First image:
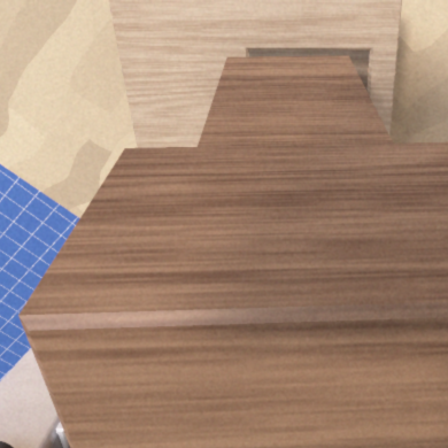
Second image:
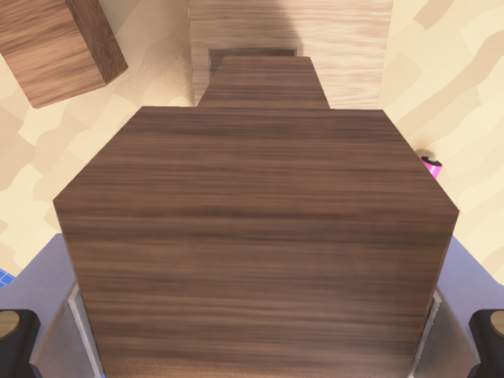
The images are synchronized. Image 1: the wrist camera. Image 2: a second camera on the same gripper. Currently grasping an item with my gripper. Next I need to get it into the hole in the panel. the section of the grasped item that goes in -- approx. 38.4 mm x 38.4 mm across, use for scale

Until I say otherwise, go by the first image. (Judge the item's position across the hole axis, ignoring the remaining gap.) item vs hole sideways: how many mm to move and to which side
7 mm, right
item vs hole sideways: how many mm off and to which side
7 mm, left
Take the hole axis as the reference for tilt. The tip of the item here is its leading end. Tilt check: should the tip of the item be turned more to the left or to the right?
right
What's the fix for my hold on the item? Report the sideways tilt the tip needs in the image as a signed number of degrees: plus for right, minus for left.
2.8°
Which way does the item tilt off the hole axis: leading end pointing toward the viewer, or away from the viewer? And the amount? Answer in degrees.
1.3° away
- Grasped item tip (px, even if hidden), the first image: [289, 115]
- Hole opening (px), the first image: [309, 111]
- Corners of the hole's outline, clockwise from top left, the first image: [248, 50], [370, 50], [362, 164], [255, 164]
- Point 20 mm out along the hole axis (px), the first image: [309, 131]
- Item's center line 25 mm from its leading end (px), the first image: [291, 141]
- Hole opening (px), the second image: [252, 92]
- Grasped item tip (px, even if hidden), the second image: [266, 97]
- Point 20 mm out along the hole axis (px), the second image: [252, 103]
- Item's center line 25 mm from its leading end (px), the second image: [265, 114]
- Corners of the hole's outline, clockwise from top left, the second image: [209, 50], [294, 50], [290, 130], [213, 130]
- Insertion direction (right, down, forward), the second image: [0.00, -0.48, 0.88]
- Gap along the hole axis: 6 mm
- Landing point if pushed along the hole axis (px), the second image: [266, 93]
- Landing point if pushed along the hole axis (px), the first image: [289, 109]
